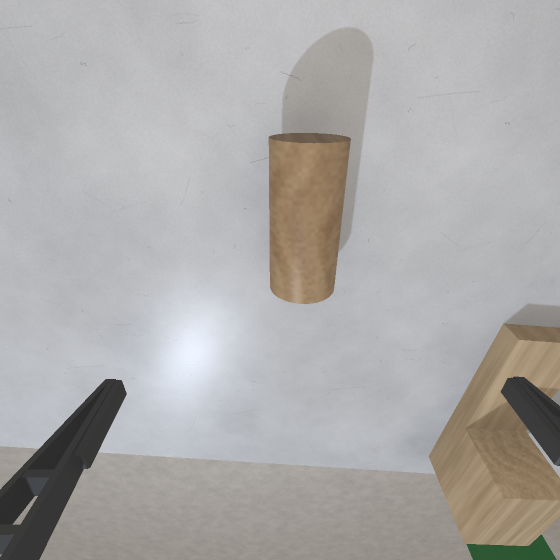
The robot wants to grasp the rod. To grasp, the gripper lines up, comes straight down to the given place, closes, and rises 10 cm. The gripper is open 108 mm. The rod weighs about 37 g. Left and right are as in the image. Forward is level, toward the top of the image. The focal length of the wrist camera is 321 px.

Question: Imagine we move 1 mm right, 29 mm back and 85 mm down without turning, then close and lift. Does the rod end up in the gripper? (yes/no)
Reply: no
